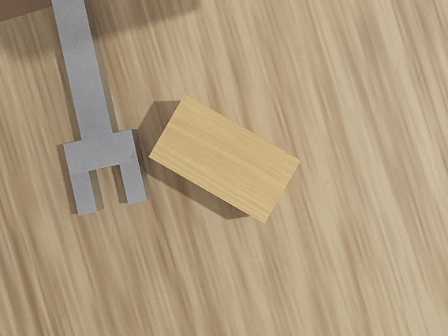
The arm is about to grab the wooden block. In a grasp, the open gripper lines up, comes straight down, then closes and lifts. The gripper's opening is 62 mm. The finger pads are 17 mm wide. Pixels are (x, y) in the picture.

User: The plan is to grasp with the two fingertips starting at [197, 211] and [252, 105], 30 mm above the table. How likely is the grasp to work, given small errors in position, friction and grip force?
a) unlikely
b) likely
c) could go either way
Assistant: c
